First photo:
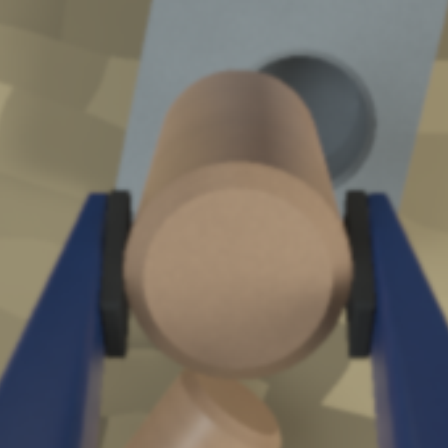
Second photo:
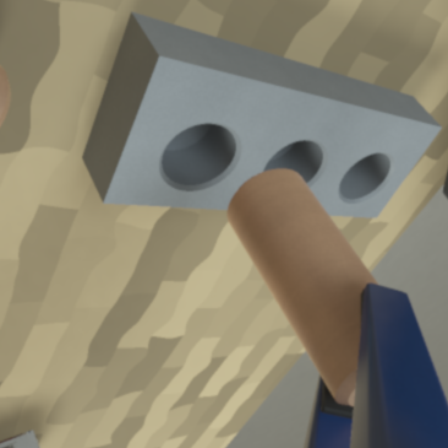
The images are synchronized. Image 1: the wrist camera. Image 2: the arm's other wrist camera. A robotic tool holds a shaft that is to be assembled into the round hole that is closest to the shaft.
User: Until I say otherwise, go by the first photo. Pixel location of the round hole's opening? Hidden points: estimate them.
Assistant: (300, 124)
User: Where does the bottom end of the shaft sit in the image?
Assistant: (238, 144)
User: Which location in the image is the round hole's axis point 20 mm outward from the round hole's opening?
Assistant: (308, 152)
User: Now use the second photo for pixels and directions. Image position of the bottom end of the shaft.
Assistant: (263, 197)
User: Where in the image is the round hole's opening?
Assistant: (201, 158)
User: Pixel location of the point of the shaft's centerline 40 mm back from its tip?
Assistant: (342, 316)
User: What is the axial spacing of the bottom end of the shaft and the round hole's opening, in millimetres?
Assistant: 28 mm
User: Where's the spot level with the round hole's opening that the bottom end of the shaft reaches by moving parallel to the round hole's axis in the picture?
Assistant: (218, 128)
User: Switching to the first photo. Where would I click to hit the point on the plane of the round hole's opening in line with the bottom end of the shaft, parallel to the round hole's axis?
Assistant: (236, 106)
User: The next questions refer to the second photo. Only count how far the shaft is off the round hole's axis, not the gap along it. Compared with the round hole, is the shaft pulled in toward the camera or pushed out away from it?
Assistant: Pulled in
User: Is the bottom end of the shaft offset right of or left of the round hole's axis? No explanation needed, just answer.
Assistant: Right
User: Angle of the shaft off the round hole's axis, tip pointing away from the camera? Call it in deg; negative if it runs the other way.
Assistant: 0.5
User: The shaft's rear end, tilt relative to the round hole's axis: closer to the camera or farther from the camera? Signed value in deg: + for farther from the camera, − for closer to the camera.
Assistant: -0.5
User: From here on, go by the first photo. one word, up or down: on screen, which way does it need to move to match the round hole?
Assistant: down
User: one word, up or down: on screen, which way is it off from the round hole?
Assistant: up
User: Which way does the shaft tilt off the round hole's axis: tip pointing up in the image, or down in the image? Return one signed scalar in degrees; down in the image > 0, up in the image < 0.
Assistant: -0.2
